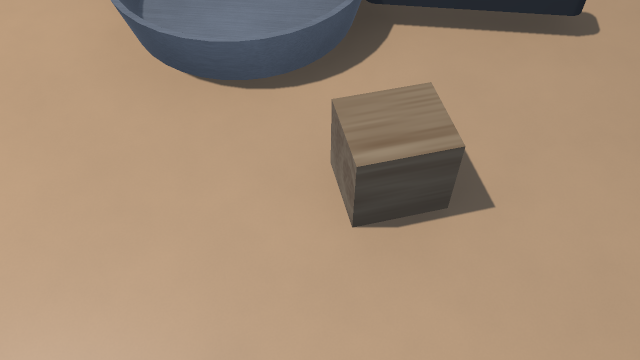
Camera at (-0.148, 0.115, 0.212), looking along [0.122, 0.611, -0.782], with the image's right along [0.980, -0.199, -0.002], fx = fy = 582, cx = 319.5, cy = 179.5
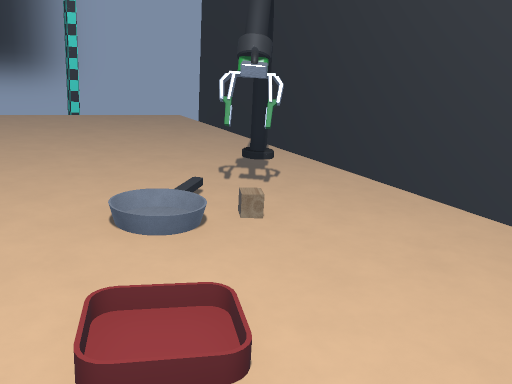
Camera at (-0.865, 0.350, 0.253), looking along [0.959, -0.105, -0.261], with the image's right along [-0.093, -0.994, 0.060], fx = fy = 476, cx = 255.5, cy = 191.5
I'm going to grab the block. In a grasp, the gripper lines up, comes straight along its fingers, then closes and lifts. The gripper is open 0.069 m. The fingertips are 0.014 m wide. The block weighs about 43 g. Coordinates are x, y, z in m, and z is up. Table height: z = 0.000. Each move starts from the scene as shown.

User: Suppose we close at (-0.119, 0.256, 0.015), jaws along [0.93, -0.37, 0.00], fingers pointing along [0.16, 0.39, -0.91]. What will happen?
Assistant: A finger catches its edge, and pushes it aside.

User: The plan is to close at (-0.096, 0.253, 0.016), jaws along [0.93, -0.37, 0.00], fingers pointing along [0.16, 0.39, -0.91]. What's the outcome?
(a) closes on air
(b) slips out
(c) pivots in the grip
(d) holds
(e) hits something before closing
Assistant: b

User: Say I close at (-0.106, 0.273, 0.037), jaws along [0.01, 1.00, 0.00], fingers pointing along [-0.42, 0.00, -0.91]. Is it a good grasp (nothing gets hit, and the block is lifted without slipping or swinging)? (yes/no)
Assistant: yes

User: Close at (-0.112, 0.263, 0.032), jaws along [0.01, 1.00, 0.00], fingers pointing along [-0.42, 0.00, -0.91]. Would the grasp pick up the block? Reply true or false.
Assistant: true

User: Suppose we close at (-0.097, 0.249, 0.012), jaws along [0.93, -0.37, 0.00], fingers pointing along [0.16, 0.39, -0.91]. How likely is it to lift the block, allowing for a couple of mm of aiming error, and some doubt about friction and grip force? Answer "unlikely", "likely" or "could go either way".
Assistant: unlikely

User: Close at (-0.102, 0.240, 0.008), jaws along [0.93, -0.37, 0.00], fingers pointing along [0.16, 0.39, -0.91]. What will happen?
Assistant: The fingers miss it, and close on air.

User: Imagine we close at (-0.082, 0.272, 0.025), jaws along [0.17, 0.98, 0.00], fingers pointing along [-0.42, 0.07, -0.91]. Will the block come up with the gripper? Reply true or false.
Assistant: true

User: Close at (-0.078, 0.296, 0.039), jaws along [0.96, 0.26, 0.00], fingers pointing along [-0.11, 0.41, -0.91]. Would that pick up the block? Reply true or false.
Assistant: false

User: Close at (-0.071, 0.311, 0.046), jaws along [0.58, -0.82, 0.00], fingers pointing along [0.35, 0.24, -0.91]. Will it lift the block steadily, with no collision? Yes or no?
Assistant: No
